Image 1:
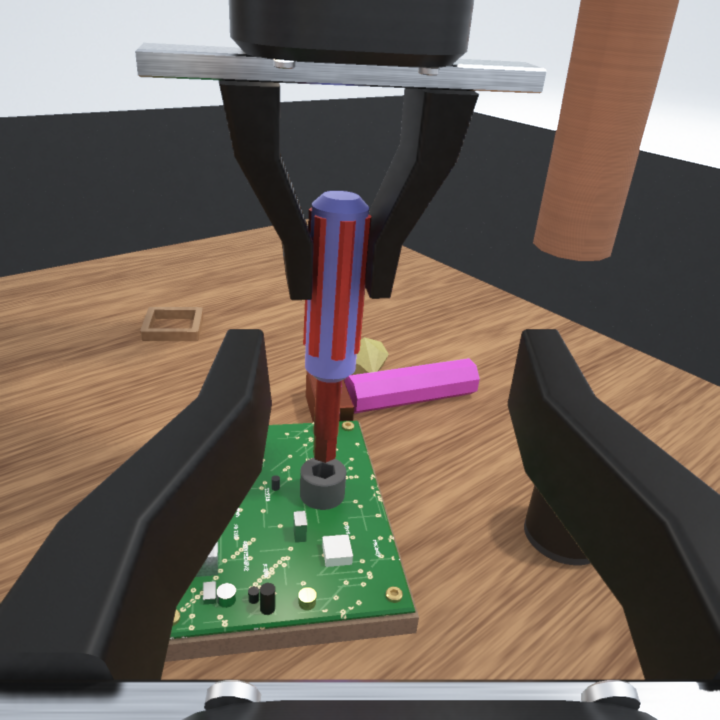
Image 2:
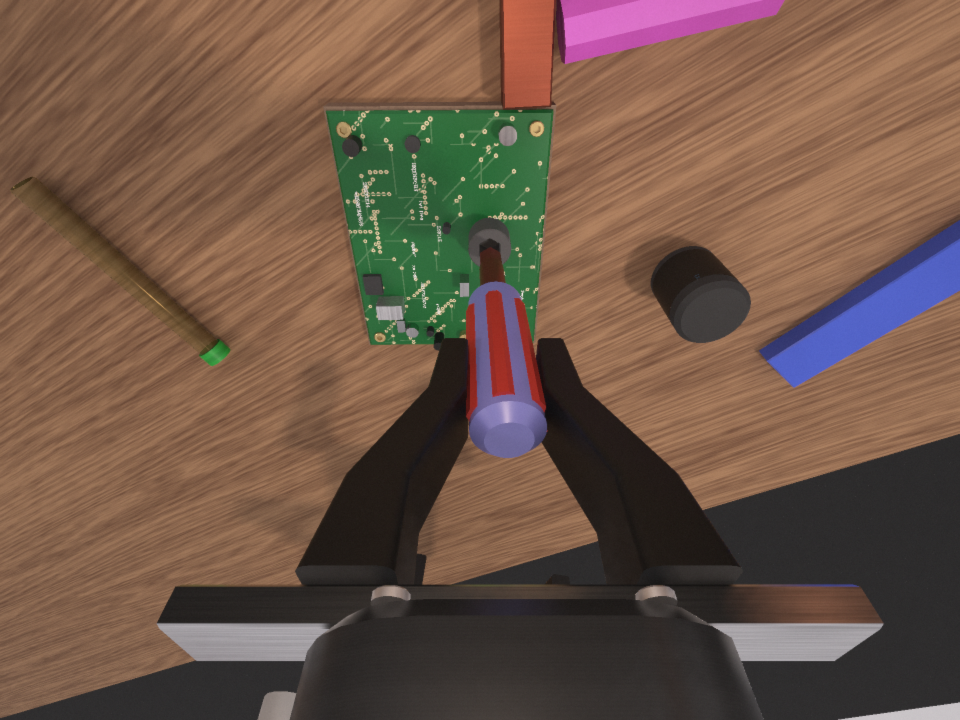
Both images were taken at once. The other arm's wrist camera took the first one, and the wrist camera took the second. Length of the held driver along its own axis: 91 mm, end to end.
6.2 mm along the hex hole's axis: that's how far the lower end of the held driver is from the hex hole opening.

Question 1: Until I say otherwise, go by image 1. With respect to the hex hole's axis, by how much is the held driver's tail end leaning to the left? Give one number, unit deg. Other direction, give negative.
-1

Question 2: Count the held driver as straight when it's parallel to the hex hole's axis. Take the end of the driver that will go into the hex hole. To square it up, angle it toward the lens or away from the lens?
Away from the lens

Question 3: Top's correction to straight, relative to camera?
2° toward the camera.

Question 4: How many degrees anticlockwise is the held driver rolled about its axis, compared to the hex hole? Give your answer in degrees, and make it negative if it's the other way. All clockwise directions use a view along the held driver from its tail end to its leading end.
0

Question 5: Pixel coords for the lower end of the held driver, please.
(324, 456)

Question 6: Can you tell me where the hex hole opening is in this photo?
(323, 470)

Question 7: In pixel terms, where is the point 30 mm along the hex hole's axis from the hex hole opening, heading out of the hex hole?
(327, 399)

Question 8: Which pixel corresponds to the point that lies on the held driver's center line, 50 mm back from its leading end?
(332, 327)

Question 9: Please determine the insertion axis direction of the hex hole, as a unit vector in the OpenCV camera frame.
[-0.07, 0.86, 0.50]

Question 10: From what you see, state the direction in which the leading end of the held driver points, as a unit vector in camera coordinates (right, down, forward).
[-0.08, 0.88, 0.47]

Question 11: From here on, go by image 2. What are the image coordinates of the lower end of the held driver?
(490, 257)

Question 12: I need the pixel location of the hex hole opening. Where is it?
(489, 249)

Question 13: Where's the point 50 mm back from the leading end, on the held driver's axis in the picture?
(497, 331)

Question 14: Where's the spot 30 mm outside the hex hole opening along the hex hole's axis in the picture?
(492, 289)

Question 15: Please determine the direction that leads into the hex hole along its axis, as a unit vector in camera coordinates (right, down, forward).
[-0.01, -0.62, 0.78]

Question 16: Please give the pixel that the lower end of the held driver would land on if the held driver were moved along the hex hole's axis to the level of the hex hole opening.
(489, 250)

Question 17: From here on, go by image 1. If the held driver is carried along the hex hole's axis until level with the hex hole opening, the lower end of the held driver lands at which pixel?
(323, 470)
